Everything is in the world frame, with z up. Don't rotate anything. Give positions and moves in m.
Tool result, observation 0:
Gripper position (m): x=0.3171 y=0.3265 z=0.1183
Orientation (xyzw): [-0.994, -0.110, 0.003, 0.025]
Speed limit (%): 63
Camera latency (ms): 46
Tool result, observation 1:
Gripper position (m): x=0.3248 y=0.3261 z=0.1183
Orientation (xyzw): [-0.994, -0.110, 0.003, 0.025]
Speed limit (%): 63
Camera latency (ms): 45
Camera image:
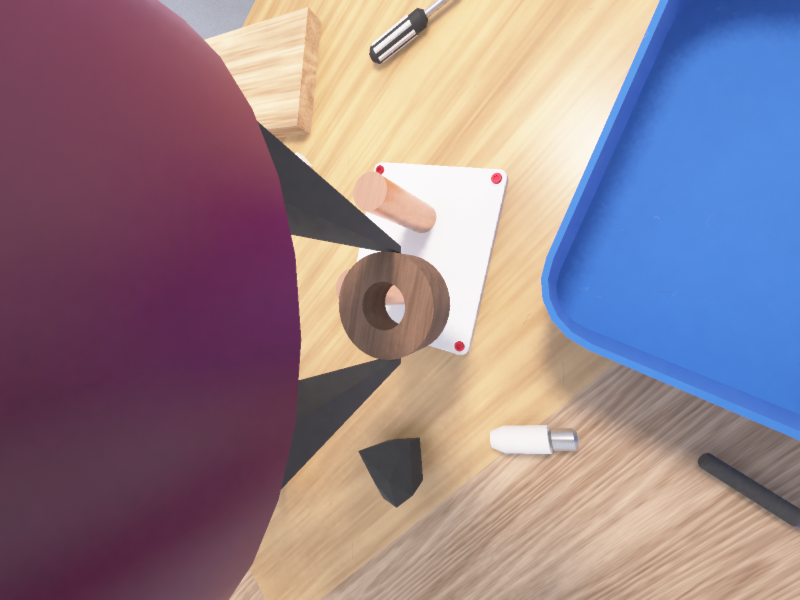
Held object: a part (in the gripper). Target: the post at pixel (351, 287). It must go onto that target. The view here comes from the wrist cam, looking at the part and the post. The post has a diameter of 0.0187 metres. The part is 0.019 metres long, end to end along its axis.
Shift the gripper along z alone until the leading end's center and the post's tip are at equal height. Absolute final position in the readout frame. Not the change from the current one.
x=0.3248 y=0.3261 z=0.1161
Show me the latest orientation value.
[-0.994, -0.110, 0.003, 0.025]
